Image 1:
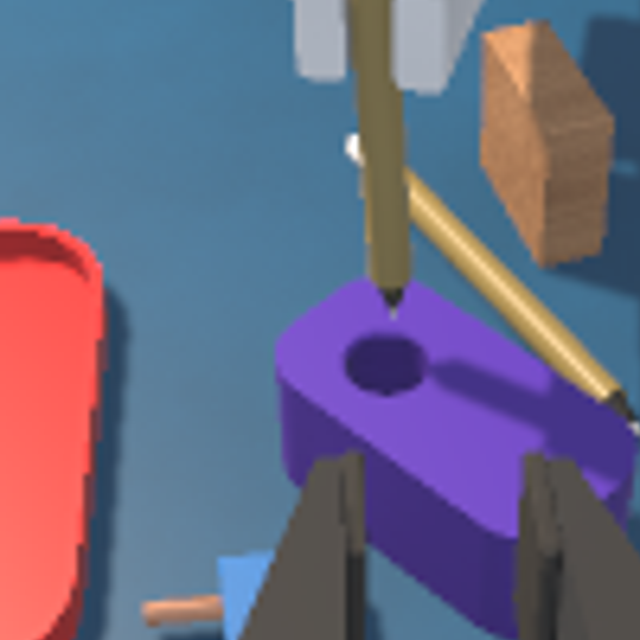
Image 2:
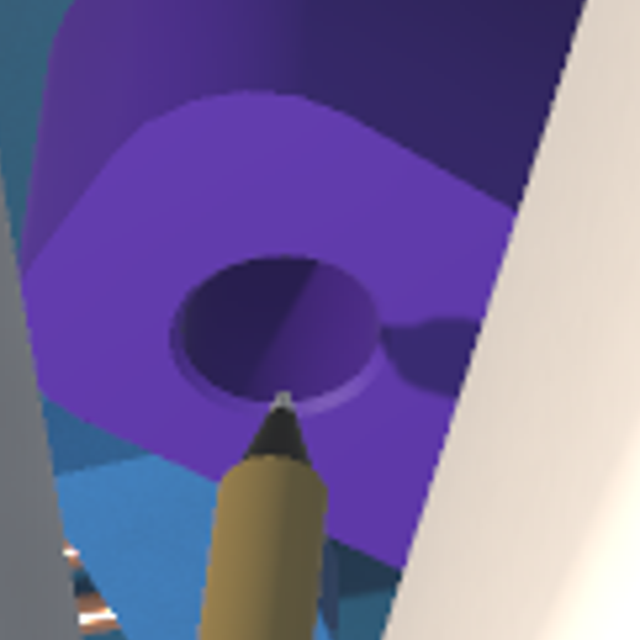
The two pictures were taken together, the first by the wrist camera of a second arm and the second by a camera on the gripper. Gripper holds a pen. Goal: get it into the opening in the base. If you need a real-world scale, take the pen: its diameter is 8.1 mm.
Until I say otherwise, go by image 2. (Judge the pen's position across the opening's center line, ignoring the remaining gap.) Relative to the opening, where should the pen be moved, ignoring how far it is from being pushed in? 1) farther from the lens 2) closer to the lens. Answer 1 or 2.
1
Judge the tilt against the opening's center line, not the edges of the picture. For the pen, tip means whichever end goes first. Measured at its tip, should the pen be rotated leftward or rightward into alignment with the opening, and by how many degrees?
Leftward, 3°
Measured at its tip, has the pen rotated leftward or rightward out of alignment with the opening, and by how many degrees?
Rightward, 3°
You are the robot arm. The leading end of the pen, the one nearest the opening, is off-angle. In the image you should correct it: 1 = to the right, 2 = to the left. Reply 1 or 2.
2
